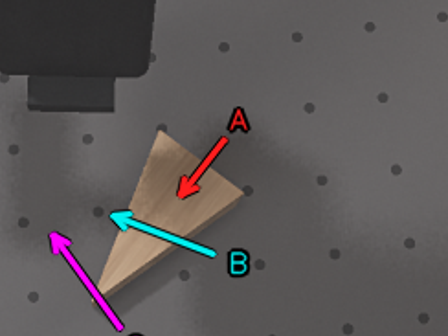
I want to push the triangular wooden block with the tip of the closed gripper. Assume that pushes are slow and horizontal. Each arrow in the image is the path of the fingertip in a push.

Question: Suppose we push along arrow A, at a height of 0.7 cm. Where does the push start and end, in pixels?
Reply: From [224, 139] to [181, 194]

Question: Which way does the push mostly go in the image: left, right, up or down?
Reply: down

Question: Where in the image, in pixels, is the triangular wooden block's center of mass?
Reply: [163, 214]

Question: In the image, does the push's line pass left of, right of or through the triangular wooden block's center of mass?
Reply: Through it

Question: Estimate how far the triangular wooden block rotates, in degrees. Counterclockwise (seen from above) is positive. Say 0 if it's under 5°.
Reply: 0
